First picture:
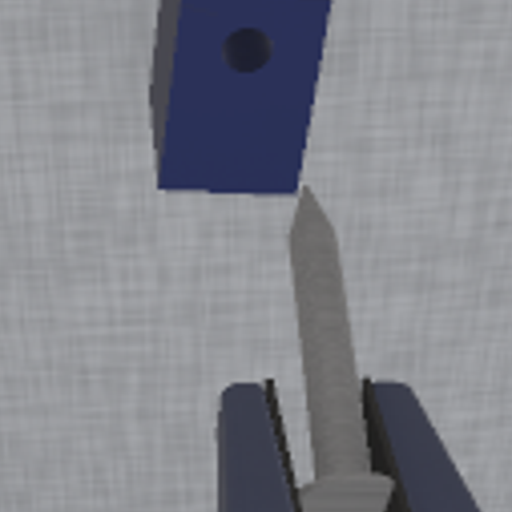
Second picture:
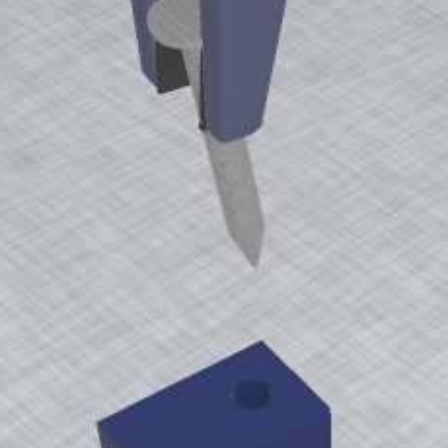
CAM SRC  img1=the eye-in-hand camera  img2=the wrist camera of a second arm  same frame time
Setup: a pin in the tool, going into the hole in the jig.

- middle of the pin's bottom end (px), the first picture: x=305, y=188
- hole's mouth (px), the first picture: x=247, y=50
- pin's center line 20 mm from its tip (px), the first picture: x=322, y=311
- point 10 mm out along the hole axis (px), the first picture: x=255, y=88
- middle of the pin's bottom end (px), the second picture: x=255, y=266
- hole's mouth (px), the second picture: x=252, y=394
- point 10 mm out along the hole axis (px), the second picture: x=249, y=353
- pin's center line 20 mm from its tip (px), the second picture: x=232, y=170
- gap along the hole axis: 0.0325 m
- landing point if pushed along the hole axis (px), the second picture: x=263, y=406
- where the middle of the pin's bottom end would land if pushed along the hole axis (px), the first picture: x=272, y=52

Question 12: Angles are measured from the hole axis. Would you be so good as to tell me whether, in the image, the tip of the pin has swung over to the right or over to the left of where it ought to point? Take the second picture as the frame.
It has swung 7.1° over to the right.

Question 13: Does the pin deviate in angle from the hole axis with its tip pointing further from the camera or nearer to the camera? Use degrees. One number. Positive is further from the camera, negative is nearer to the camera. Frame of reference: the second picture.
3.1

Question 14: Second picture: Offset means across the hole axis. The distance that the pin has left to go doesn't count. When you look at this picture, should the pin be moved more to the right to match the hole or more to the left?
left

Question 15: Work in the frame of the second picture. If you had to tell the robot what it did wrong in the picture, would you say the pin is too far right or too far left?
I'd say it's too far right.

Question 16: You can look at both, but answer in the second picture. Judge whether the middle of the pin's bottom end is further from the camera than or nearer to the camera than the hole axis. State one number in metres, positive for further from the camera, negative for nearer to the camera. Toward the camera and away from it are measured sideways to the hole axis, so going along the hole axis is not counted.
-0.0032

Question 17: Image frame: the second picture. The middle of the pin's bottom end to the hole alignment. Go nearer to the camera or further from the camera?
further

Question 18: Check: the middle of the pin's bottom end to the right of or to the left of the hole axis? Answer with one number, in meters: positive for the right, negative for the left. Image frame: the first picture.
0.0035

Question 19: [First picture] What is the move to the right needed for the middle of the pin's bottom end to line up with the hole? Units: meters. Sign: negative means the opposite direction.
-0.0035
